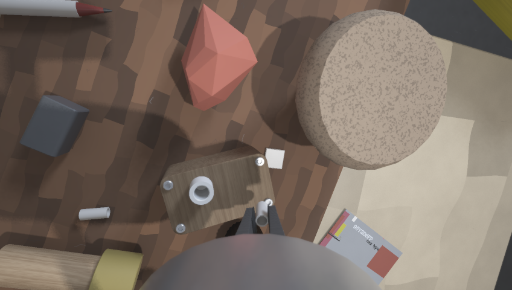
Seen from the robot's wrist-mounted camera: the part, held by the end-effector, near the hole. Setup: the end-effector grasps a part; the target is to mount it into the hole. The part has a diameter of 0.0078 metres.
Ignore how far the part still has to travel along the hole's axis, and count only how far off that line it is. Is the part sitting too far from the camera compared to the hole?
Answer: Yes
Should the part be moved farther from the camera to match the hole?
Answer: No
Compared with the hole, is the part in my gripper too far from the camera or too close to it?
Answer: It's too far from the camera.
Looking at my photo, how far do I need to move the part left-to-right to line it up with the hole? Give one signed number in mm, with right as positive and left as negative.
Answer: -33 mm
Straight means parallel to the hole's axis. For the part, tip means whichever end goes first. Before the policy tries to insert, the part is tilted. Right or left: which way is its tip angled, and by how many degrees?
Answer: Right, 14 degrees
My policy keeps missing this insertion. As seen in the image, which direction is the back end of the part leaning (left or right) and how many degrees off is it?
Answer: Left, 14 degrees
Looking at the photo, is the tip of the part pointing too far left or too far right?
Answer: It's pointing too far right.
